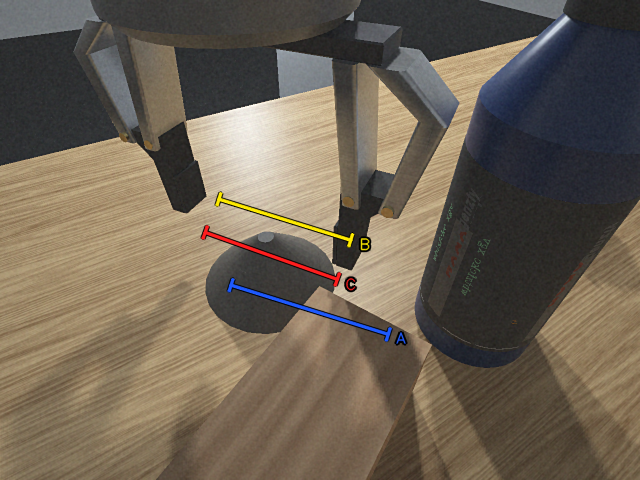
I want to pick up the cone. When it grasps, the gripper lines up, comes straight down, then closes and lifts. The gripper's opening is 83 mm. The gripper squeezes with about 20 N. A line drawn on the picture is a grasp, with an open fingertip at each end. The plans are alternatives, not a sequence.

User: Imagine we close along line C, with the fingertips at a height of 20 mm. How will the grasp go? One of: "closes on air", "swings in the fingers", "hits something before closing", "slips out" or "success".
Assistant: slips out

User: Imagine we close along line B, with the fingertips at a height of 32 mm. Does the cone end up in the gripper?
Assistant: No.
